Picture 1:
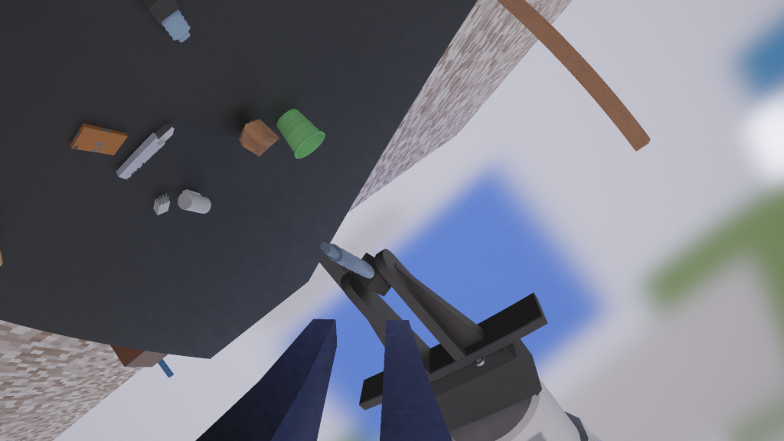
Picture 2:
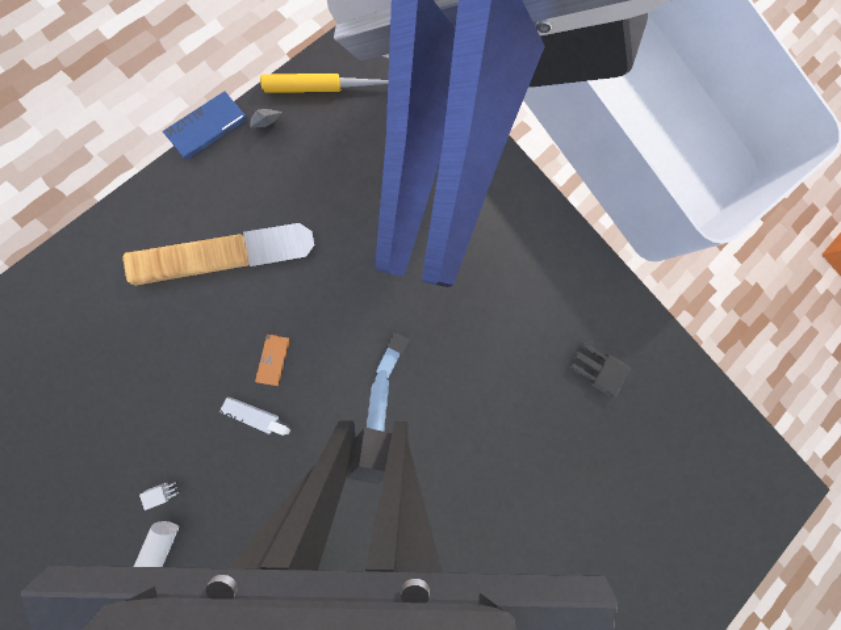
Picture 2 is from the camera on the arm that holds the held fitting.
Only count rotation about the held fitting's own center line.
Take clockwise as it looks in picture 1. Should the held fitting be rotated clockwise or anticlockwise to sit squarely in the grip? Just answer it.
clockwise
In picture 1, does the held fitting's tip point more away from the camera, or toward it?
toward
